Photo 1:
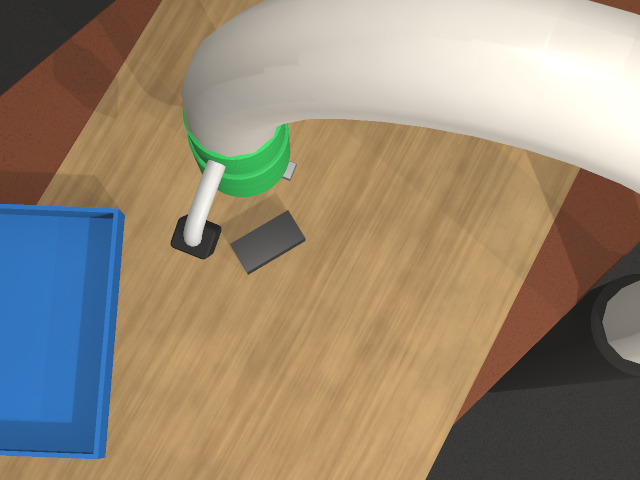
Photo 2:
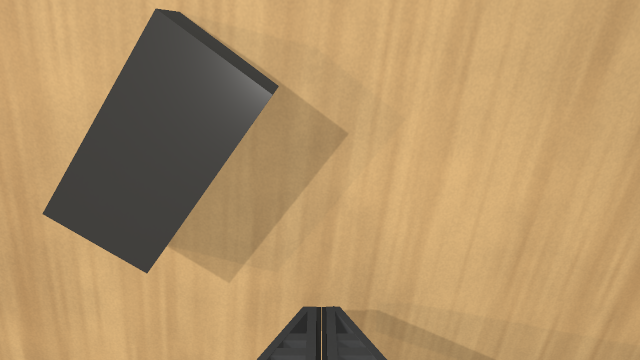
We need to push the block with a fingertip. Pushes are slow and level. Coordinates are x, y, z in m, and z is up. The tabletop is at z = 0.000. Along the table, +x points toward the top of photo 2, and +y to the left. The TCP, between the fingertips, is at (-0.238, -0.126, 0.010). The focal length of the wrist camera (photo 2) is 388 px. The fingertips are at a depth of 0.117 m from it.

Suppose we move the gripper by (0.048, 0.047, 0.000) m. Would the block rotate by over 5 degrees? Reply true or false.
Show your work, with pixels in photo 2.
The push goes from (321, 322) to (140, 172).
In photo 2, it goes mostly left.
The center of mass is at (162, 149). Projected to the push's height, it's at (158, 152).
The push's line passes below the center of mass.
Pushing left, below the center of mass, turns it clockwise.
Answer: true
